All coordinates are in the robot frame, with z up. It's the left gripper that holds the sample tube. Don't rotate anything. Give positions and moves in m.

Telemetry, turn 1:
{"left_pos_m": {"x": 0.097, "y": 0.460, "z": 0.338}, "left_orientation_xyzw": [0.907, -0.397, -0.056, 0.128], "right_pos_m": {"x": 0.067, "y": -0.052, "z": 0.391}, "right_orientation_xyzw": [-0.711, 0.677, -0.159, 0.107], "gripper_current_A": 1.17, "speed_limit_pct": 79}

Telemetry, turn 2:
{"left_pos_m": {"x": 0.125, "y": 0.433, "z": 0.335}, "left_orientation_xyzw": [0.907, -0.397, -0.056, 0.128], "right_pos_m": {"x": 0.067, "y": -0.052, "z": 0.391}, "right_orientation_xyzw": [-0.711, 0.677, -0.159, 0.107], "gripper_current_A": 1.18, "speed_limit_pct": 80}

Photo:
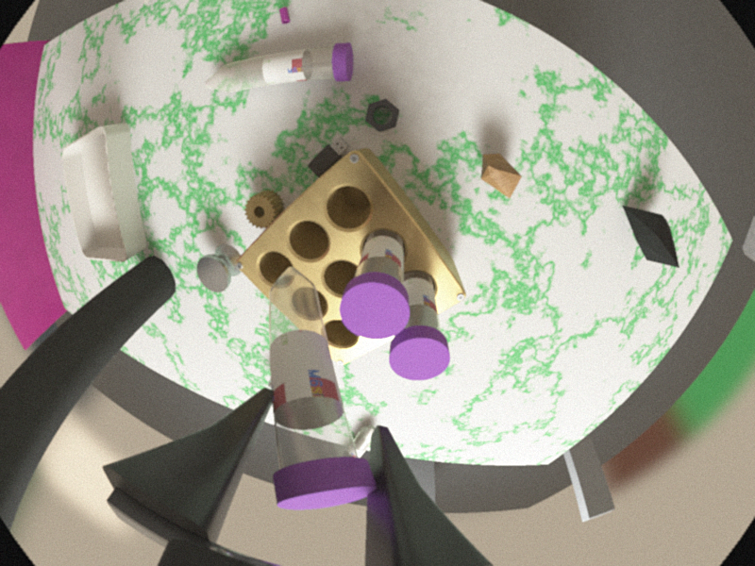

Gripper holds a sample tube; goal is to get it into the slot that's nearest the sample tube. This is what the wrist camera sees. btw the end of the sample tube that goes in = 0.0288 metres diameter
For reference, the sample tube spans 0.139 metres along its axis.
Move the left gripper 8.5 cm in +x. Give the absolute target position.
{"x": 0.210, "y": 0.433, "z": 0.335}

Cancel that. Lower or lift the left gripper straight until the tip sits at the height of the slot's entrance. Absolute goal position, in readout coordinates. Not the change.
{"x": 0.125, "y": 0.433, "z": 0.302}
